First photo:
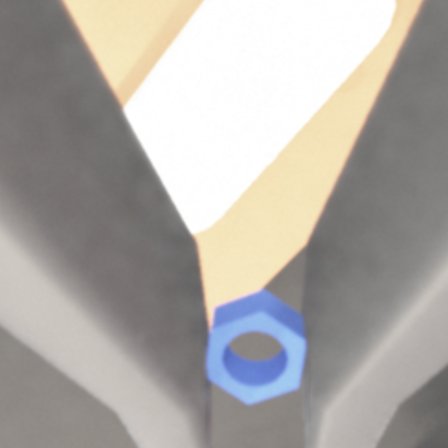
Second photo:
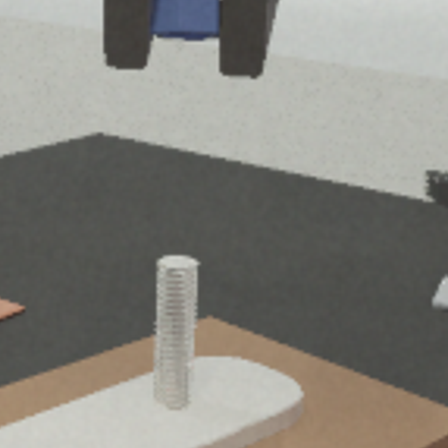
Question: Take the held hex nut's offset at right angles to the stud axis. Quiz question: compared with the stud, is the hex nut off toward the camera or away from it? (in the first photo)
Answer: Away from it

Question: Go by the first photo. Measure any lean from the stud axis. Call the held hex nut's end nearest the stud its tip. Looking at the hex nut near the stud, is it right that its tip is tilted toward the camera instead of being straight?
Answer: No

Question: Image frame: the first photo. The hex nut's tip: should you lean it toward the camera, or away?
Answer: toward
